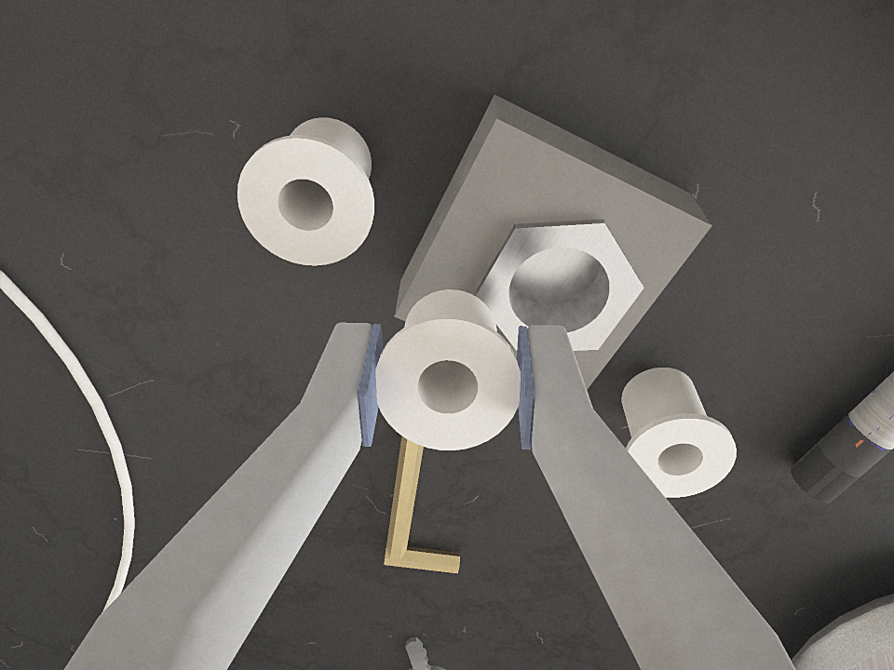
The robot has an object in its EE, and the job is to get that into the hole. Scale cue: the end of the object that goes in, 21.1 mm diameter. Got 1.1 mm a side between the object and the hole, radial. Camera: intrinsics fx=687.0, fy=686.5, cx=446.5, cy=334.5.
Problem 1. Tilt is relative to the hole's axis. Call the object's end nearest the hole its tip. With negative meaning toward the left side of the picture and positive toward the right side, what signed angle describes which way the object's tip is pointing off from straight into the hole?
-2°
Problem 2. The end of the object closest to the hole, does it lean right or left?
It leans left.
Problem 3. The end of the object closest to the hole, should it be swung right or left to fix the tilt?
It should be swung right.
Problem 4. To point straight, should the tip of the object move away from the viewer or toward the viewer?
toward
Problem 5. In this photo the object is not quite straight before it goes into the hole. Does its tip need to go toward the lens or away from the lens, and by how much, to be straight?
Toward the lens, 10°
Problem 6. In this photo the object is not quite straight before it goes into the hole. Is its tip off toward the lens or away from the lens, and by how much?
Away from the lens, 10°
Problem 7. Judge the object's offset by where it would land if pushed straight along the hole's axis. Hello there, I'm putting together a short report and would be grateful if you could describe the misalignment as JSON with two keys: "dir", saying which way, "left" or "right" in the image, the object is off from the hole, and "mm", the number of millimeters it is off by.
{"dir": "left", "mm": 25.5}
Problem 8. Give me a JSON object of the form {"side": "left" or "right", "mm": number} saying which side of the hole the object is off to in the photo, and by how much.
{"side": "left", "mm": 25.5}
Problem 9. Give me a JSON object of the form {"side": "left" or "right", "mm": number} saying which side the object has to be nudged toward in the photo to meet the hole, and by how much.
{"side": "right", "mm": 25.5}
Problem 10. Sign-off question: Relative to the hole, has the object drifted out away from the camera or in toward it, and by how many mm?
Out away from the camera, 3.1 mm
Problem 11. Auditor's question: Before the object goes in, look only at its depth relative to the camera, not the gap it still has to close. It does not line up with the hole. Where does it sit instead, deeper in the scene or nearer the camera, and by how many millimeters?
Deeper in the scene, 3.1 mm
